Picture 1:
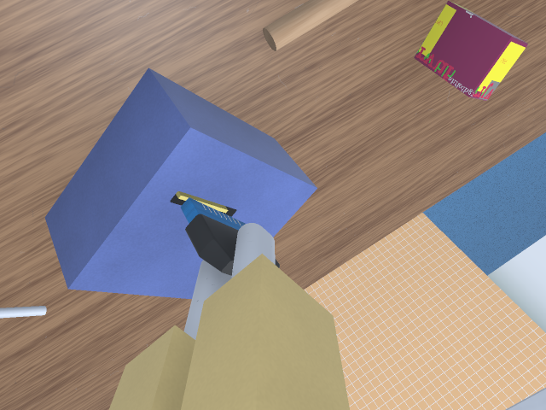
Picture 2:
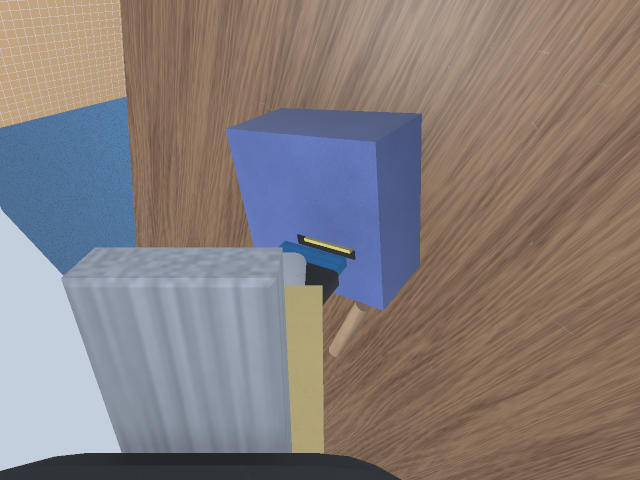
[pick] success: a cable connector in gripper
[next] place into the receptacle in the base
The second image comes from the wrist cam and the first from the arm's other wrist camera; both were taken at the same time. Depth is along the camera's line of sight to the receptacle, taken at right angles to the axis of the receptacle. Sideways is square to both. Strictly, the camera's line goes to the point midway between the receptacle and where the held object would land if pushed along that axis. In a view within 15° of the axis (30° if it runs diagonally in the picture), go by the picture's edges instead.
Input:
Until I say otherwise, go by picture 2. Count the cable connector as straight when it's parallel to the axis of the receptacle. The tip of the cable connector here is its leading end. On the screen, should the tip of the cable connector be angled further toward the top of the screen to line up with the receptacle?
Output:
No
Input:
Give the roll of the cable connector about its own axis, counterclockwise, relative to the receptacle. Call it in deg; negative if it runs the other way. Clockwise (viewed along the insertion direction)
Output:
-4
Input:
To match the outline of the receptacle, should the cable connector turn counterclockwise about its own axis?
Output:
Yes
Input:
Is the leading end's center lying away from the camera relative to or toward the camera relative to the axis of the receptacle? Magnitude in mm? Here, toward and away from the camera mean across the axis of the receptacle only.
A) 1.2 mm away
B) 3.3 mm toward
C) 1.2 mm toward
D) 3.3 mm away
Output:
A
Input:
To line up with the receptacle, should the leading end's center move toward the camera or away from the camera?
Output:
Toward
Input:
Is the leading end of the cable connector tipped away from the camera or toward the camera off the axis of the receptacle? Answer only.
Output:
Away
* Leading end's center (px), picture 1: (215, 216)
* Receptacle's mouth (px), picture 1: (205, 206)
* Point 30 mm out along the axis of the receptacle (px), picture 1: (244, 268)
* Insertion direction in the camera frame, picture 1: [-0.50, -0.66, 0.57]
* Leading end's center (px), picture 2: (315, 253)
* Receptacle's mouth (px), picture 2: (324, 246)
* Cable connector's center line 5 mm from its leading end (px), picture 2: (308, 259)
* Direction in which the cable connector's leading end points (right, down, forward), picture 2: [0.50, -0.52, 0.69]
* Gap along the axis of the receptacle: 5.4 mm
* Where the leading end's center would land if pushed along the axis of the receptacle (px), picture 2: (322, 246)
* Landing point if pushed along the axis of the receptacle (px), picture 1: (208, 206)
